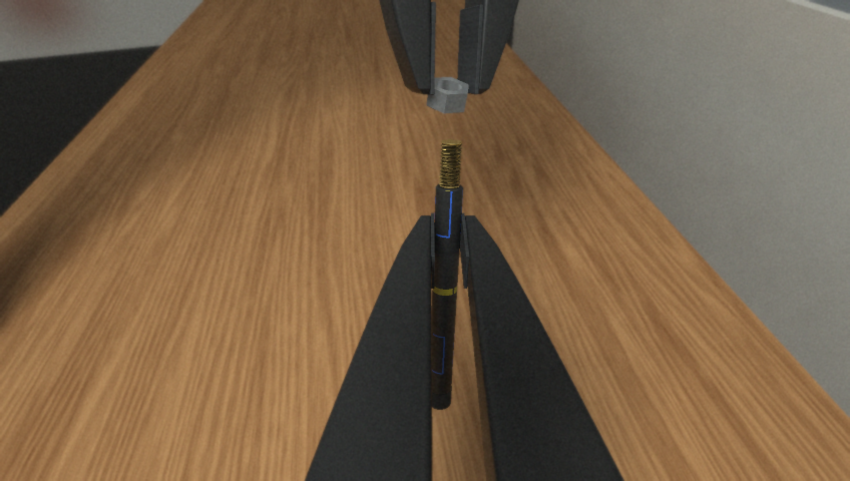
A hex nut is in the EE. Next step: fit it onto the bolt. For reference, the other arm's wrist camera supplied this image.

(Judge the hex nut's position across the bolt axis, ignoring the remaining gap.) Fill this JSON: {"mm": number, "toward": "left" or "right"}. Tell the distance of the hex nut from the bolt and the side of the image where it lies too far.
{"mm": 2.5, "toward": "left"}
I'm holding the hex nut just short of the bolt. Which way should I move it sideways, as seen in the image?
Right.
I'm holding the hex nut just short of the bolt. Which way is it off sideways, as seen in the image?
Left.
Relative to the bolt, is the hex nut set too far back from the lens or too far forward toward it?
Too far forward toward the lens, 3.1 mm.
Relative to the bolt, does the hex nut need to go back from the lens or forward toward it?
Back from the lens, 3.1 mm.
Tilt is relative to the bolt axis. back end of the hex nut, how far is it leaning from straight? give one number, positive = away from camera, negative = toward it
-18°
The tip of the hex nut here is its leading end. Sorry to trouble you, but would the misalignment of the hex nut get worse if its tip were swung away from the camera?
Yes
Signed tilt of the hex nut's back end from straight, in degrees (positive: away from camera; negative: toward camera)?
-18°
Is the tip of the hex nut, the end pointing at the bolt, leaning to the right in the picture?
No
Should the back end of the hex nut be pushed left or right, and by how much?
Left, 7°
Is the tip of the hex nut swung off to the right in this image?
No.
